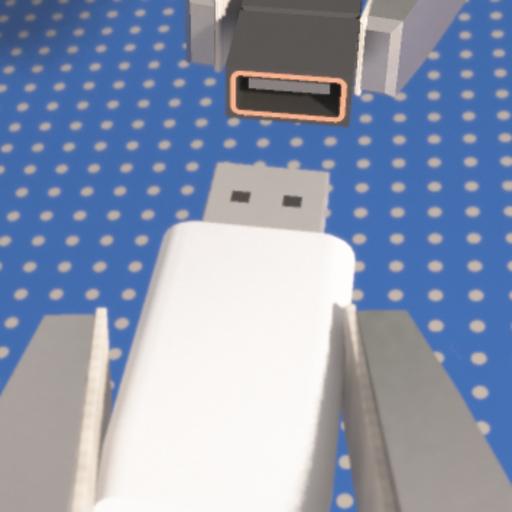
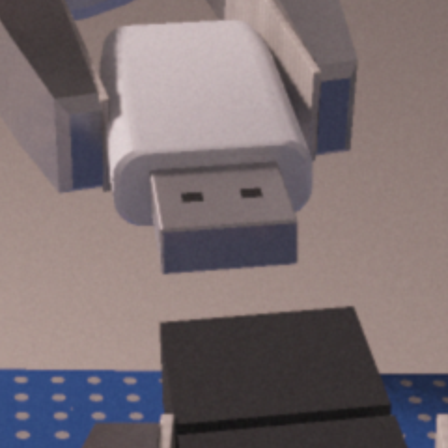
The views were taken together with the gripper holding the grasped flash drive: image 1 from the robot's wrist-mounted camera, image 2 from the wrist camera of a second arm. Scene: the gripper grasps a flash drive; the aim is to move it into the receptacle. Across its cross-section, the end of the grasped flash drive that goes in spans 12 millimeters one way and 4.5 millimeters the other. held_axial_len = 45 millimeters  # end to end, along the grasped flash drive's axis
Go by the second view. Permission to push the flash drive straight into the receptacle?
Yes. It's lined up and straight, so guide it straight in.
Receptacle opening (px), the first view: (288, 96)
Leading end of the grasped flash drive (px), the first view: (272, 182)
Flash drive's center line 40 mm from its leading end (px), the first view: (214, 485)
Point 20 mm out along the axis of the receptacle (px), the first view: (268, 201)
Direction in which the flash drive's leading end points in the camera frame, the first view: [0.15, -0.61, 0.78]
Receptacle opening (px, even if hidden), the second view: (257, 354)
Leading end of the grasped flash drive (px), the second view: (230, 248)
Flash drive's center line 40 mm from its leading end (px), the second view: (185, 71)
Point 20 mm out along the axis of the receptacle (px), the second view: (225, 230)
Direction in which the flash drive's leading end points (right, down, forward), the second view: [0.15, 0.46, -0.88]
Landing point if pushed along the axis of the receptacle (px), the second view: (257, 354)
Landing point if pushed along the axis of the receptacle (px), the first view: (288, 96)
